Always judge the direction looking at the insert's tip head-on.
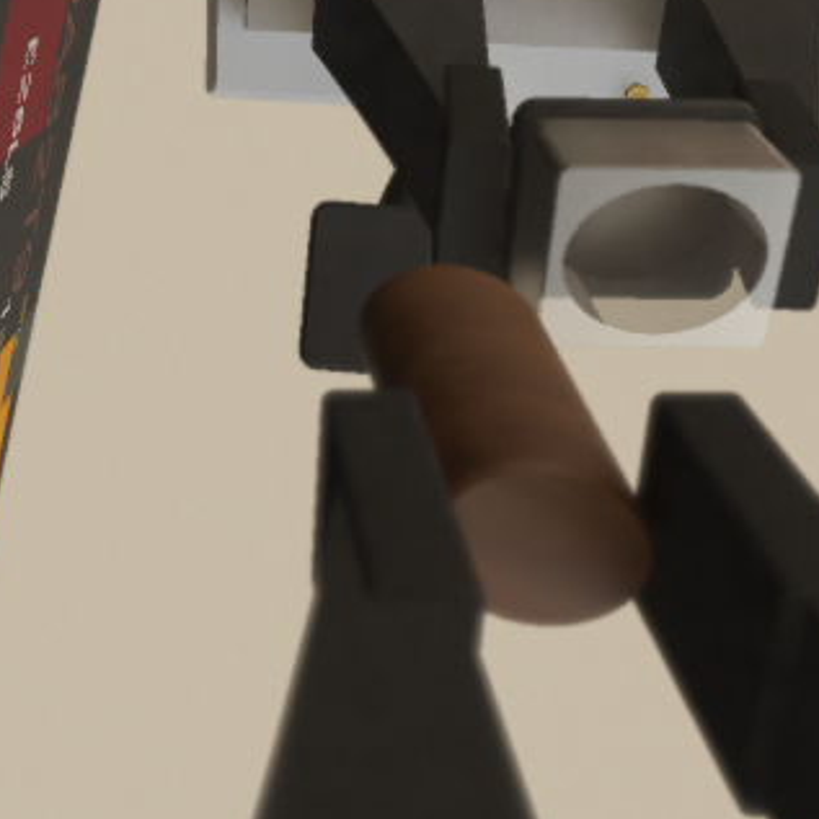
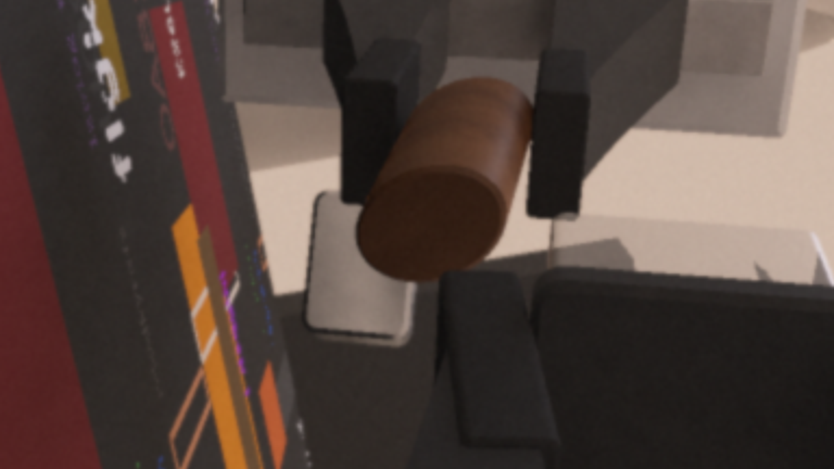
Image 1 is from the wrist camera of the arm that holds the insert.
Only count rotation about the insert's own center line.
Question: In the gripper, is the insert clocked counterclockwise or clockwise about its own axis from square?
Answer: Counterclockwise
